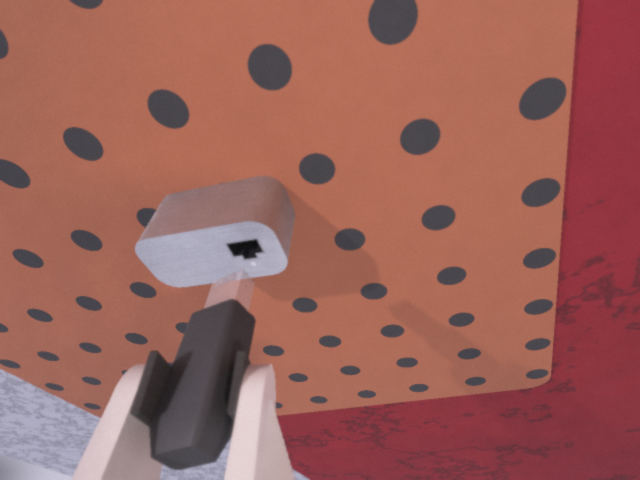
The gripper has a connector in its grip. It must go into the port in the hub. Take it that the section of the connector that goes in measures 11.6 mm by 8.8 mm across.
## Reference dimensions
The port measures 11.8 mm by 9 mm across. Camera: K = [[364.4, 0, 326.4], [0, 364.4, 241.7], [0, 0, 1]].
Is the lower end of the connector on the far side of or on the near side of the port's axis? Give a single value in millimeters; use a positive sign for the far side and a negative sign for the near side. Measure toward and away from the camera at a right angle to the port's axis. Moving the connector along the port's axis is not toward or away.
-2.0
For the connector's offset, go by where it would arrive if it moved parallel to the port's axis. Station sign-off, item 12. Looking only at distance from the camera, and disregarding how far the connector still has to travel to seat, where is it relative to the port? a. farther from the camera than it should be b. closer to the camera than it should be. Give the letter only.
b
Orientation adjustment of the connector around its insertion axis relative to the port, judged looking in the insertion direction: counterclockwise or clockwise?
clockwise
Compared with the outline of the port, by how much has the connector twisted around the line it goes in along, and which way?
Anticlockwise, 12°.
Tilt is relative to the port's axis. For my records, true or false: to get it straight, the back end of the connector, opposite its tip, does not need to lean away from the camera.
False
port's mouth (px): (245, 247)
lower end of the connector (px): (234, 281)
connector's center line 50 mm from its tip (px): (188, 442)
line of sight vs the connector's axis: 46 degrees
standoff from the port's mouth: 17.3 mm
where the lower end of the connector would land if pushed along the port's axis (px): (245, 244)
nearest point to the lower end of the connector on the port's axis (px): (234, 285)
